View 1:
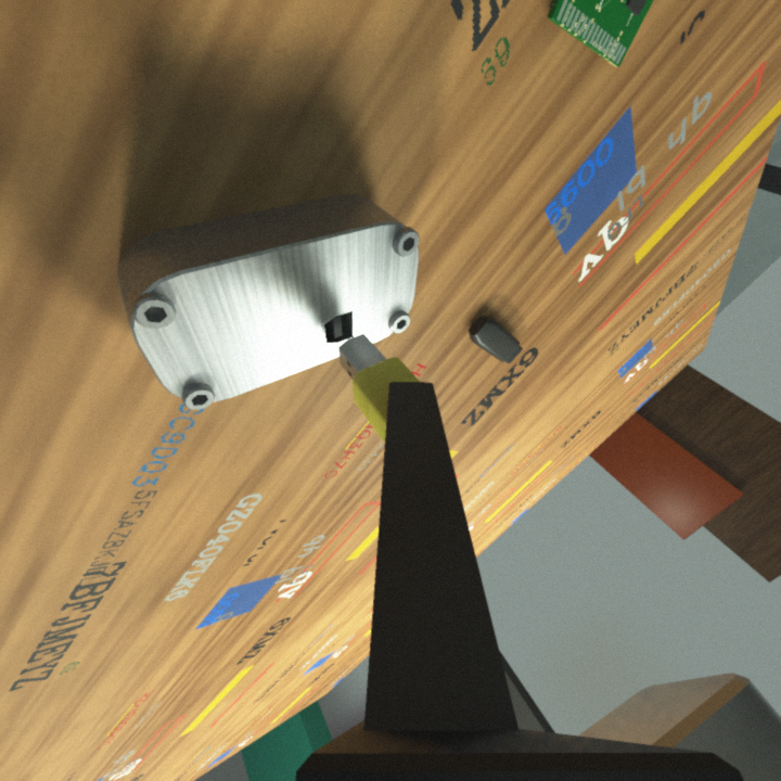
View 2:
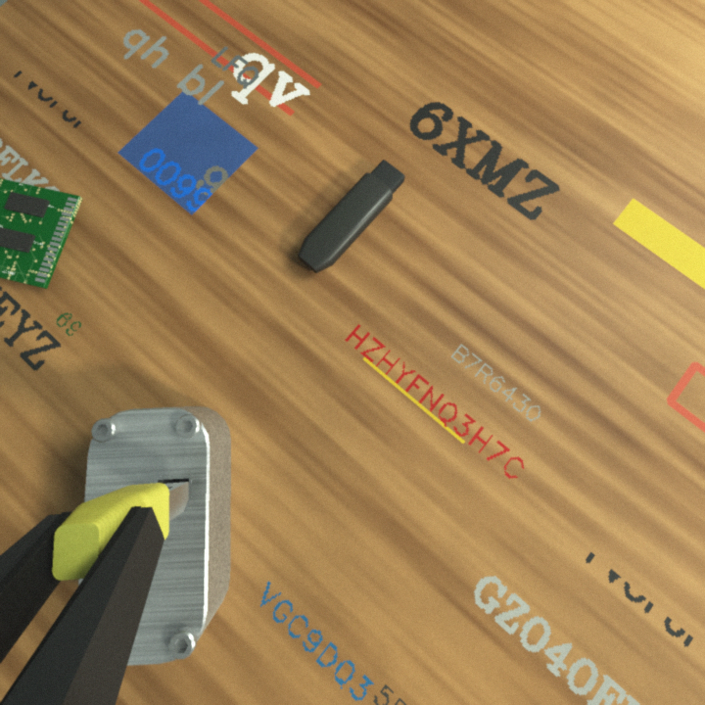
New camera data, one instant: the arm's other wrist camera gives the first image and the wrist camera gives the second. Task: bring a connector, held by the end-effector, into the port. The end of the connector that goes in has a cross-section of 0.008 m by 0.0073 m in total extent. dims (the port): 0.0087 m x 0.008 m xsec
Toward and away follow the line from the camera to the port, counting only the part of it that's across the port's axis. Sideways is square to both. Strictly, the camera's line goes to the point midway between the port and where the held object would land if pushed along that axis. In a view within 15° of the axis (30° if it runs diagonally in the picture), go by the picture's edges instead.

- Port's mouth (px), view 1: [339, 329]
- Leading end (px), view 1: [351, 349]
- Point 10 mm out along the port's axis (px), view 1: [358, 352]
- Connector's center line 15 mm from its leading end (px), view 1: [382, 387]
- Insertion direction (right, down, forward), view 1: [-0.53, -0.64, 0.55]
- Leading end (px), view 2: [173, 497]
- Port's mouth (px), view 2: [172, 494]
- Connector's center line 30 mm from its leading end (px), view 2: [82, 547]
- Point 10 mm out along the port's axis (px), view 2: [151, 505]
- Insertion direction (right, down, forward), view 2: [0.01, 0.16, 0.99]
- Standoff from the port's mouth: 5.4 mm
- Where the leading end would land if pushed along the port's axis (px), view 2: [183, 491]
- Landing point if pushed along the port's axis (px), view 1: [341, 337]
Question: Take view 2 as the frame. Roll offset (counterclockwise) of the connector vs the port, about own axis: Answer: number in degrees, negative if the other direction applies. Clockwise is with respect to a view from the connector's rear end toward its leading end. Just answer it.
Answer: 2
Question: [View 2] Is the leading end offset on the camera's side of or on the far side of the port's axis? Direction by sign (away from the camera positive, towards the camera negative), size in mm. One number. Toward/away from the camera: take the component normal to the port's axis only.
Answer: -2.9
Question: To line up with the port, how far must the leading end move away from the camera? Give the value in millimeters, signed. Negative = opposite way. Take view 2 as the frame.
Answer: 2.9
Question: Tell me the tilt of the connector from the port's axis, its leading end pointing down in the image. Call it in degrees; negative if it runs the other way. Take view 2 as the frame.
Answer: 0
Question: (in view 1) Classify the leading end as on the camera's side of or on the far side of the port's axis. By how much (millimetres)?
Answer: Far side, 2.9 mm
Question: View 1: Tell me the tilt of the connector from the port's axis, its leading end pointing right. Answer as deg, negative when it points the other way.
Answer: 0
